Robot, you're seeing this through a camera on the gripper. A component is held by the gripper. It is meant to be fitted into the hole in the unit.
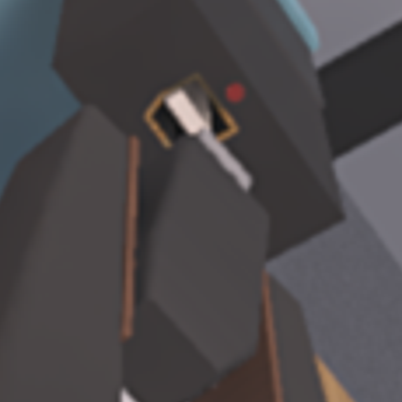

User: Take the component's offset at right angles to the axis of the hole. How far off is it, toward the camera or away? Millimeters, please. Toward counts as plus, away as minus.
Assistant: -2.1 mm
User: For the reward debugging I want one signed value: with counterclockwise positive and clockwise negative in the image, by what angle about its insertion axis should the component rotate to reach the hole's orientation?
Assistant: -9°
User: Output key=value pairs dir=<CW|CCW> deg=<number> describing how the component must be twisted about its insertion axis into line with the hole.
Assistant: dir=CW deg=9
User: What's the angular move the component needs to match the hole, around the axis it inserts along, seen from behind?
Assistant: 9 degrees clockwise
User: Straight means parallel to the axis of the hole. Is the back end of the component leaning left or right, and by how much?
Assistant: Left, 6°
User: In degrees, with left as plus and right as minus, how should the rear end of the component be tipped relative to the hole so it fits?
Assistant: -6°
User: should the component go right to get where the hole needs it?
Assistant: no
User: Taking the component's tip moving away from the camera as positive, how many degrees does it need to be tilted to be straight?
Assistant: -13°
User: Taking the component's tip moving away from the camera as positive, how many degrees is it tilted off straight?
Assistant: 13°
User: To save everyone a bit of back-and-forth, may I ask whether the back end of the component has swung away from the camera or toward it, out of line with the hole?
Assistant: Toward
